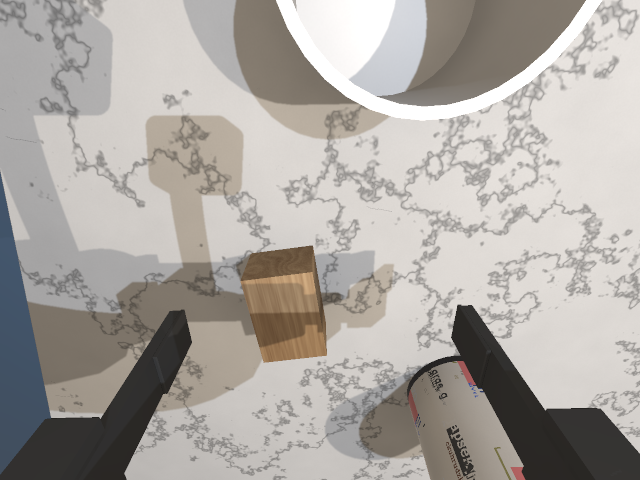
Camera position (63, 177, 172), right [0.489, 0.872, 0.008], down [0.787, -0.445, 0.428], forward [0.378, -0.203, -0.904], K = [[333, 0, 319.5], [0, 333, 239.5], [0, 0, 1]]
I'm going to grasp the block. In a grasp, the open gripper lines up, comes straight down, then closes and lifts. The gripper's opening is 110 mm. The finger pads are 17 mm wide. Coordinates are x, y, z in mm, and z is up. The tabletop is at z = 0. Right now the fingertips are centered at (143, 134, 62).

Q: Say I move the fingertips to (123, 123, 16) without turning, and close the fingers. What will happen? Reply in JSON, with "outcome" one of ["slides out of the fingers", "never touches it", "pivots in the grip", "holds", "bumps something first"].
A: {"outcome": "slides out of the fingers"}

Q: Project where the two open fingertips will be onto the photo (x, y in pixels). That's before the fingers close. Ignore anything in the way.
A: (178, 250) and (388, 246)

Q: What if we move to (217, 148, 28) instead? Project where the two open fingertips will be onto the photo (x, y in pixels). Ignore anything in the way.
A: (309, 366) and (498, 363)

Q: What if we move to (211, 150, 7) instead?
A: (307, 333) and (481, 330)
